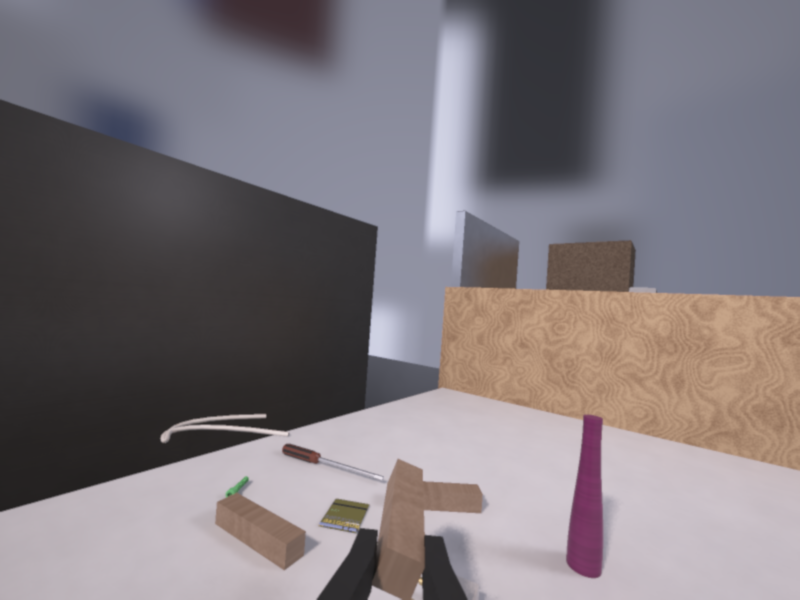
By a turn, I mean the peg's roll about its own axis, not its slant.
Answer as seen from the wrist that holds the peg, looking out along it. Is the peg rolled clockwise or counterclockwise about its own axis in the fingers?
Clockwise
